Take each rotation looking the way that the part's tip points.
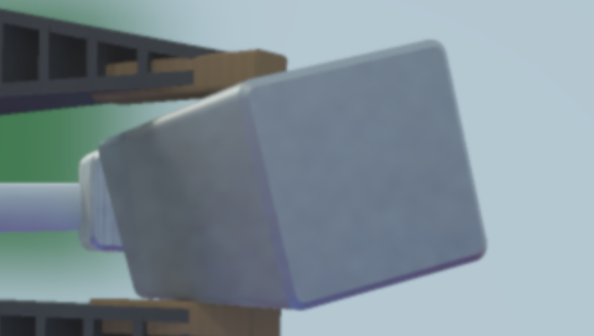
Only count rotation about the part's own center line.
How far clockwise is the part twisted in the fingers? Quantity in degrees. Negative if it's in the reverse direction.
16
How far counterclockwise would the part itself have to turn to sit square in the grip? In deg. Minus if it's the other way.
16
